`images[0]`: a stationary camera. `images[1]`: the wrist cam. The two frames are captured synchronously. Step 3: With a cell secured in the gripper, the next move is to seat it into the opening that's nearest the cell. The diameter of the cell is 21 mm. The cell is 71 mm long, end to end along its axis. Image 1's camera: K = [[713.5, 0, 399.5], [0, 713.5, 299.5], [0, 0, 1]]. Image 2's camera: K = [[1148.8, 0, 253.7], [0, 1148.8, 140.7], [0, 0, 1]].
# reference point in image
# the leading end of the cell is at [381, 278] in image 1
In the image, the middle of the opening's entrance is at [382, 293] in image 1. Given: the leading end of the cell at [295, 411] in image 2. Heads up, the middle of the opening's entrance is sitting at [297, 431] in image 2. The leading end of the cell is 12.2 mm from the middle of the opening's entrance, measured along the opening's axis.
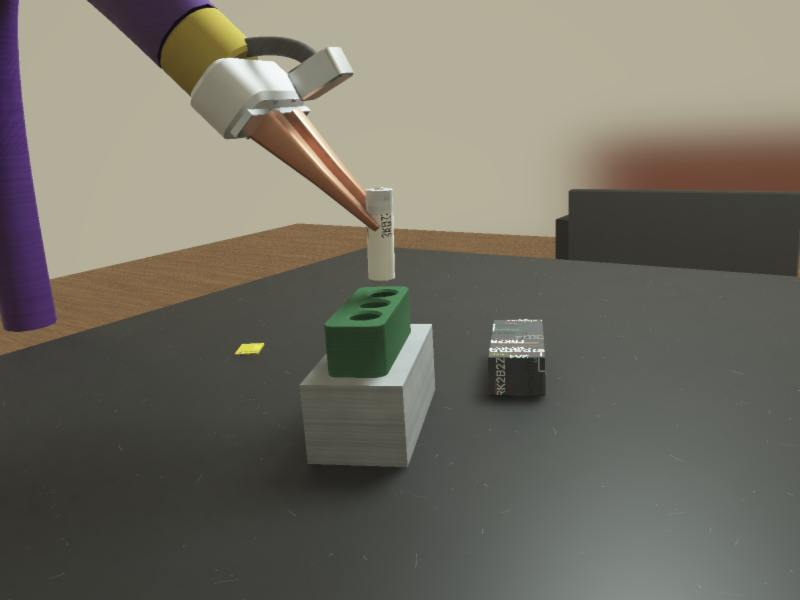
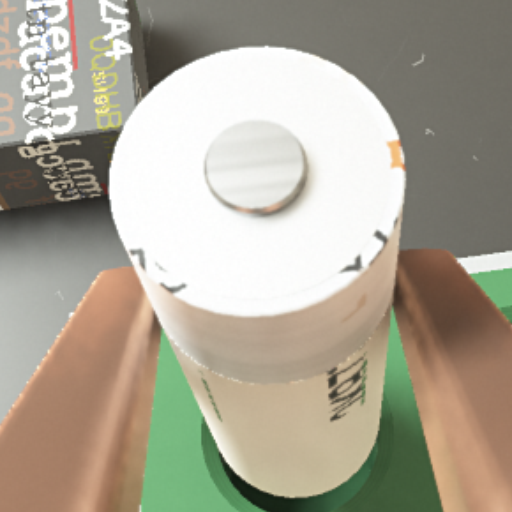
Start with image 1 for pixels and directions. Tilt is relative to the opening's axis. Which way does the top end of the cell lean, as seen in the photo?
Right
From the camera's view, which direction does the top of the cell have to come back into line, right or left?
Left
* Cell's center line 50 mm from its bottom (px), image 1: [379, 215]
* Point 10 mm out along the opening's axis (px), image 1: [381, 280]
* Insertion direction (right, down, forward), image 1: [0.06, 0.97, 0.25]
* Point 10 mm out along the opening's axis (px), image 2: [295, 415]
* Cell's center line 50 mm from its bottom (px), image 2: [272, 270]
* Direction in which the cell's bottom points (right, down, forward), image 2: [0.07, 0.45, 0.89]
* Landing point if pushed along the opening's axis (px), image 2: [297, 430]
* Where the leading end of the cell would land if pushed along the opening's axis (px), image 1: [382, 293]
